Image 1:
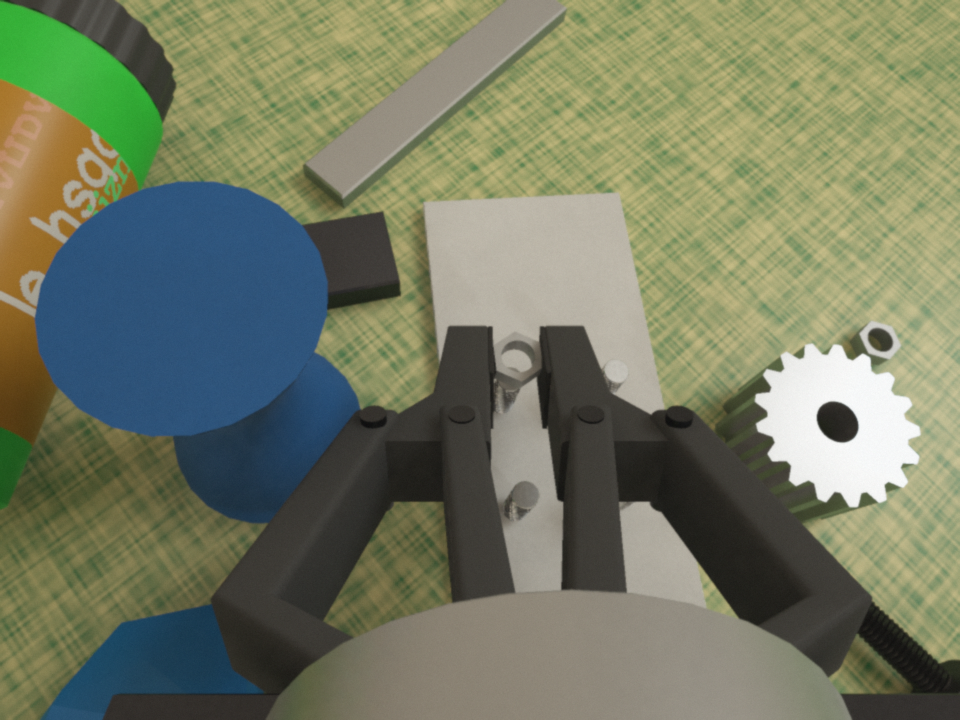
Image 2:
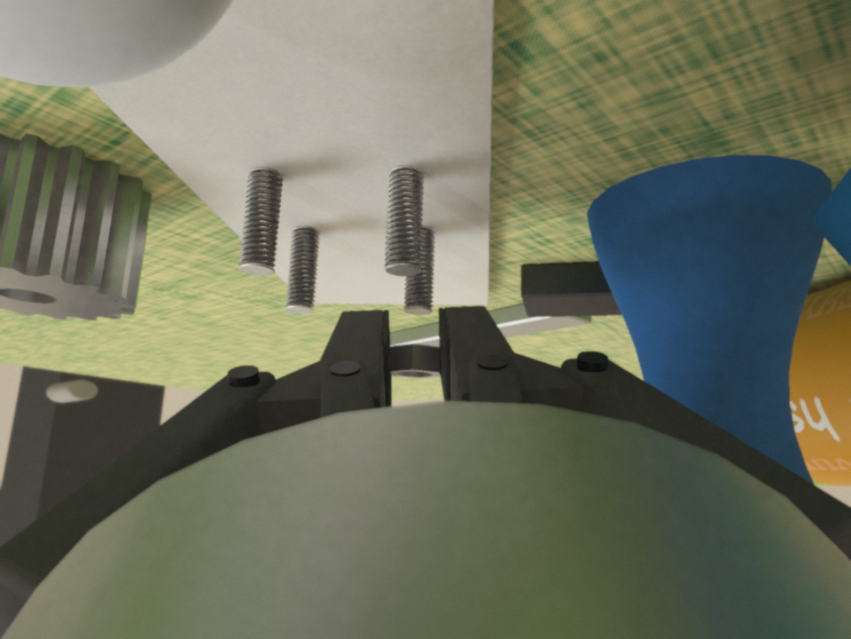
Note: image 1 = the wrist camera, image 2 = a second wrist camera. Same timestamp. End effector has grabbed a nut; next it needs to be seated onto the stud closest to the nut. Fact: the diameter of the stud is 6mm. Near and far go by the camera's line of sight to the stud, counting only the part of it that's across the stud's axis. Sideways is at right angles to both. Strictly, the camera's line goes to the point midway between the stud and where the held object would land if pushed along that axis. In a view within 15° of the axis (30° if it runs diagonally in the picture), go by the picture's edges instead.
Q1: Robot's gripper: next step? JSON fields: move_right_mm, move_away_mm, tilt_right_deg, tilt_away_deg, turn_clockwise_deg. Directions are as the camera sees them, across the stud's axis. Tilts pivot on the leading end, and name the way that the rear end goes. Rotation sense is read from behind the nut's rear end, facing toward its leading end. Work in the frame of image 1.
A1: {"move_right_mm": 0.1, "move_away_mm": -0.4, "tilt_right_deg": 0, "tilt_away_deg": 0, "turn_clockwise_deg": 0}
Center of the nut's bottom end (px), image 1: (515,365)
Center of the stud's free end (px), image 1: (510,378)
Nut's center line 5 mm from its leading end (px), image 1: (518,356)
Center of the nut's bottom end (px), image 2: (416,348)
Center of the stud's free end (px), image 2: (418,311)
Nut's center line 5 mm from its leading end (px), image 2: (415,373)
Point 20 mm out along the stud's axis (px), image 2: (414,412)
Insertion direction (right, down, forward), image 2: [0.04, -0.97, 0.23]
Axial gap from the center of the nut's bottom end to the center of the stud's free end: 7.4 mm
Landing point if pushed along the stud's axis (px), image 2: (417,312)
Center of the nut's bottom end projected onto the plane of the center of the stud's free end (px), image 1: (510,377)
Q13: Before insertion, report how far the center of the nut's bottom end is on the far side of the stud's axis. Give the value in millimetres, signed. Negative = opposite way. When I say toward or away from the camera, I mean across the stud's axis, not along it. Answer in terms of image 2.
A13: 0.4
